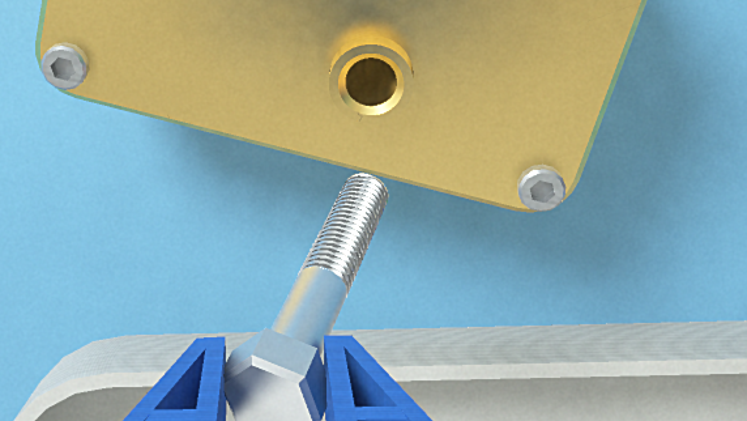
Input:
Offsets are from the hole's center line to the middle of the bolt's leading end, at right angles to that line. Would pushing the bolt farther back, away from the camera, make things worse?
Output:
Yes
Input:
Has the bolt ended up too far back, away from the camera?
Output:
Yes
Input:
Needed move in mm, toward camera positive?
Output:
6.4 mm
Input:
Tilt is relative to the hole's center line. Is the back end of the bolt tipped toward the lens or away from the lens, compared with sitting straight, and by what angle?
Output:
Away from the lens, 8°
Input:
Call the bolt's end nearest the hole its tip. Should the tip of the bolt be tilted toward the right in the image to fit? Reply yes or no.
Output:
no
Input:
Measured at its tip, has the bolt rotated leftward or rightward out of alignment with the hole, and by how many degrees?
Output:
Rightward, 13°
